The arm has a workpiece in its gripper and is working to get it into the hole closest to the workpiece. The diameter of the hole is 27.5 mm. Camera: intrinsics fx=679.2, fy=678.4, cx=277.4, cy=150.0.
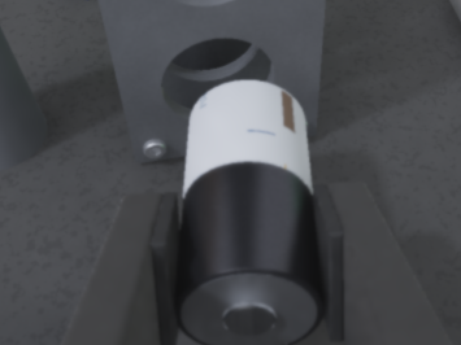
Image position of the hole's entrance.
(218, 83)
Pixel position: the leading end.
(247, 125)
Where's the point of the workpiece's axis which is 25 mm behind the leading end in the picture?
(248, 207)
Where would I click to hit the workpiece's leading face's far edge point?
(256, 165)
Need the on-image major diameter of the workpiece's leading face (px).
115
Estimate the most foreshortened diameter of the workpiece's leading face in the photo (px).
86
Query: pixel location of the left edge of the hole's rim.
(163, 96)
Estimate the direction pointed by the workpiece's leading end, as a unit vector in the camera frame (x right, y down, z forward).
[-0.04, -0.68, 0.73]
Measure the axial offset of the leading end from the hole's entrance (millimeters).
16
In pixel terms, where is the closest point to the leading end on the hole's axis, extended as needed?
(229, 130)
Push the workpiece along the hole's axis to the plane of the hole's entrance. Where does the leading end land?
(235, 77)
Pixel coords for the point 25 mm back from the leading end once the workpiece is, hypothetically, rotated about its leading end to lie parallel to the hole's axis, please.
(270, 213)
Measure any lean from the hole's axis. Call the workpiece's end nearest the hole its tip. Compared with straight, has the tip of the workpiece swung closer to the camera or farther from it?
farther
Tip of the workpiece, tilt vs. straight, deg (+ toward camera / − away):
-7°
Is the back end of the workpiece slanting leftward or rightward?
It slants leftward.
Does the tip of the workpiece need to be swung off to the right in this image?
No.
